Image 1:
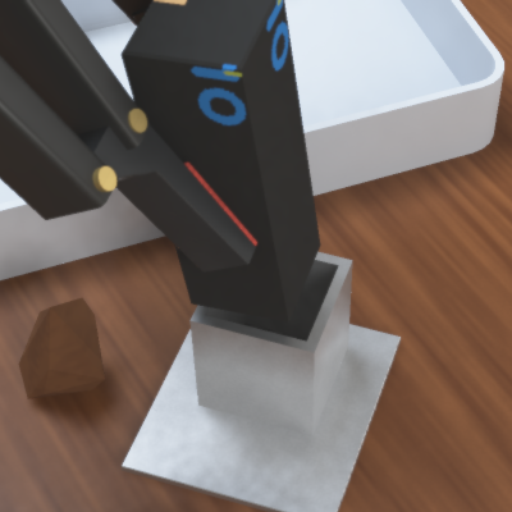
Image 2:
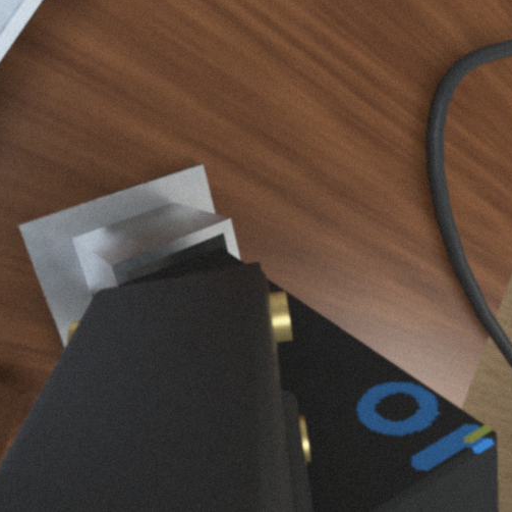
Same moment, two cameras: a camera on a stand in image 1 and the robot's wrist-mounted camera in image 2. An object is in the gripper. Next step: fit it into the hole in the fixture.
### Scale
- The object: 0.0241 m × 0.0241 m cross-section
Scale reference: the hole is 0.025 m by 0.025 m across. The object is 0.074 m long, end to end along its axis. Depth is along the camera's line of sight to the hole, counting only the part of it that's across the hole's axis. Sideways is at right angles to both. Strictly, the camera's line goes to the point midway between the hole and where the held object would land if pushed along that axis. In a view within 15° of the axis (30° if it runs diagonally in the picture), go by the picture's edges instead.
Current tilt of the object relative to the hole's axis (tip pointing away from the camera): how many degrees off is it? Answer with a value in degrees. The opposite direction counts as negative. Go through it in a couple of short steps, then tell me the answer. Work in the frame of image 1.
Tip at (257, 275)
50 mm back along its center line: (223, 115)
If it were straight, that would be at (251, 111)
The difference has a component of 2.6 px toward the camera
At about 3.25 px/mm, that's 2.6 / 3.25 = 0.8 mm
Its back end leans asin(0.8 / 50) = 1° that way, so its tip points away from the camera
Final answer: 1

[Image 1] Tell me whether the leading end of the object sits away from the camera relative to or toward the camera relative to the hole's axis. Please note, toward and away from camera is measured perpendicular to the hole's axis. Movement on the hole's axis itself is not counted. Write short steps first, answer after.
Image 1: tip at (257, 275), hole at (273, 289)
Image 2: tip at (183, 312), hole at (190, 300)
Let g be the gap along the axis, d the offset away from image 1's camera, and s the offset to the right in image 1
s ≈ -3.7 mm
In image 1 it looks 3.3 mm out along the axis: 0.66 g + 0.75 d + 0.01 s = 3.3
In image 2 it looks 0.0 mm out along the axis: 0.51 g - 0.82 d + 0.26 s = 0.0
Solving: g = 3.7 mm, d = 1.2 mm
Final answer: away

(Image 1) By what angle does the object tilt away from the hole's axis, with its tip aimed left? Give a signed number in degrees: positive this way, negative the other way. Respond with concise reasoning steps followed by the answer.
Tip at (257, 275)
50 mm back along its center line: (223, 115)
If it were straight, that would be at (251, 111)
The difference has a component of 28.6 px left
At about 4.89 px/mm, that's 28.6 / 4.89 = 5.8 mm
Its back end leans asin(5.8 / 50) = 7° that way, so its tip points right
Final answer: -7
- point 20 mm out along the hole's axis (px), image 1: (272, 230)
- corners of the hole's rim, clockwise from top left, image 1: (241, 241), (338, 265), (306, 341), (204, 315)
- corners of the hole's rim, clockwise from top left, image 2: (126, 272), (223, 232), (246, 324), (156, 369)
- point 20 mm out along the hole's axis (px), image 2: (233, 326)
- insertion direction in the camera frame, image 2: [-0.51, -0.17, 0.84]
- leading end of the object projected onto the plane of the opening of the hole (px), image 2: (176, 307)
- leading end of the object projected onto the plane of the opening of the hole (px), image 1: (257, 286)
